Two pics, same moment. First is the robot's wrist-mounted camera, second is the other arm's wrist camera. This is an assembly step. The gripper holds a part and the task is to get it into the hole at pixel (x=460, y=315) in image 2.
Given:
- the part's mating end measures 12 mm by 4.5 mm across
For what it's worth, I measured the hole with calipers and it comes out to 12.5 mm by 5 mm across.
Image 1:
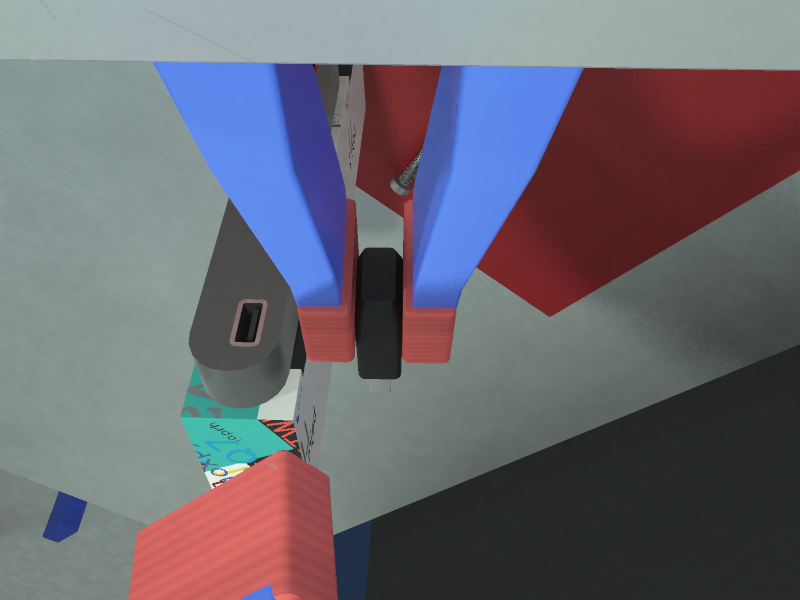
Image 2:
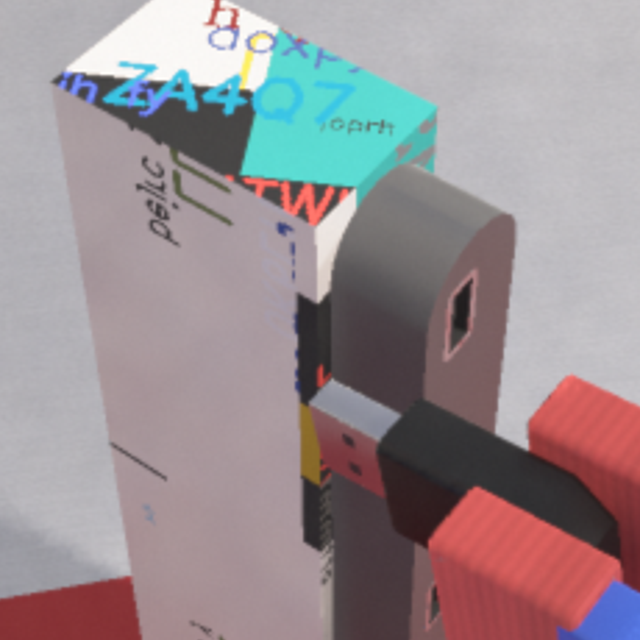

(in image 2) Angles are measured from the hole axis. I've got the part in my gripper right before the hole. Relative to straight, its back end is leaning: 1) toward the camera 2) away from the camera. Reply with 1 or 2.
1
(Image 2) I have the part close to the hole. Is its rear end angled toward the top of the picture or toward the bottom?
Top
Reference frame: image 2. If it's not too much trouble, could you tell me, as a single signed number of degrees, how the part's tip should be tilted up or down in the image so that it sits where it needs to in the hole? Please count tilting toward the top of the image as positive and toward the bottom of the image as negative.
+3°
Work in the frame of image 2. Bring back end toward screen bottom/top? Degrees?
Toward screen bottom, 3°
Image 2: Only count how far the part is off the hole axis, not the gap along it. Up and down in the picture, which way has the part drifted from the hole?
Down
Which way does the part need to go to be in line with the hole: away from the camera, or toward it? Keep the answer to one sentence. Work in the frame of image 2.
It needs to go away from the camera.
